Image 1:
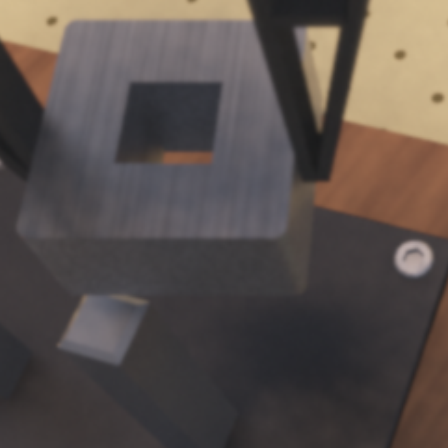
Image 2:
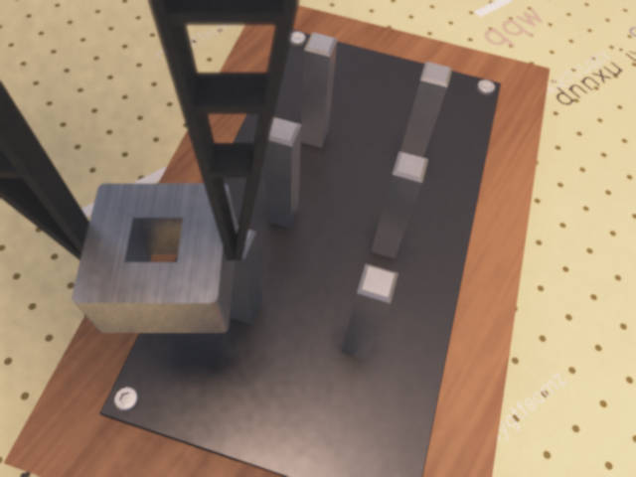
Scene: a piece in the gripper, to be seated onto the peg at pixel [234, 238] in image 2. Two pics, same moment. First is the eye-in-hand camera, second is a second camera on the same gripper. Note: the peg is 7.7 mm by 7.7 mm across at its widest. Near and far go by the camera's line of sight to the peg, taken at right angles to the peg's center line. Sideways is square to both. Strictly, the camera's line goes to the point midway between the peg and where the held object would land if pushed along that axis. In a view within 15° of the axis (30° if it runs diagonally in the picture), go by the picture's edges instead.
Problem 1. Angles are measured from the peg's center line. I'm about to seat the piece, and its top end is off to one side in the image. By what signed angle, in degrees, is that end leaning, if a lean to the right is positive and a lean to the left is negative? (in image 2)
-3°
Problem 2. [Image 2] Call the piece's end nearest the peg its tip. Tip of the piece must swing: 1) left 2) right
1
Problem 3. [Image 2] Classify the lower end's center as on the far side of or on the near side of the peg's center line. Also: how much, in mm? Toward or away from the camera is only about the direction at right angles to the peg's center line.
9 mm to the near side
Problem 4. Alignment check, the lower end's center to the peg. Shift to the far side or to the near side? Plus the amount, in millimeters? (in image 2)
9 mm to the far side
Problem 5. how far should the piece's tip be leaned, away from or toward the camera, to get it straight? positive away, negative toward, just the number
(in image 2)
+2°
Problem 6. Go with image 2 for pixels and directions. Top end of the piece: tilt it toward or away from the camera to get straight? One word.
toward
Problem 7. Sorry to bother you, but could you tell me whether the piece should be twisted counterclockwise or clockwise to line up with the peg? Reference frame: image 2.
Clockwise
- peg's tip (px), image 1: [101, 321]
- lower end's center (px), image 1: [201, 189]
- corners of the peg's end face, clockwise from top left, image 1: [90, 291], [137, 304], [112, 353], [64, 339]
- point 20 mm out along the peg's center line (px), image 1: [28, 243]
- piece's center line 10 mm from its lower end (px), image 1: [180, 144]
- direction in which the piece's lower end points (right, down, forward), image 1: [0.00, 0.51, 0.86]
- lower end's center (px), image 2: [171, 274]
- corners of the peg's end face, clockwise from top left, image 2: [226, 224], [251, 231], [241, 253], [217, 245]
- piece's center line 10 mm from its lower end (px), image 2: [160, 251]
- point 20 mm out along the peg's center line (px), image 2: [226, 189]
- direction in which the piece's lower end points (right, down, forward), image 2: [0.00, 0.51, 0.86]
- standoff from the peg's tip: 7 mm
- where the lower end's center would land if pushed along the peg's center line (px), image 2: [176, 288]
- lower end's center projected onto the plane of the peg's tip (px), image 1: [217, 217]
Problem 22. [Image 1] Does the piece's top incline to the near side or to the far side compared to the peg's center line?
near side
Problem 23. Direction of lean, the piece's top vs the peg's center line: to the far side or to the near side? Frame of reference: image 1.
near side
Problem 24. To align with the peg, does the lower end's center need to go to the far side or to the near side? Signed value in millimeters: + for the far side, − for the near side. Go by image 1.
-3
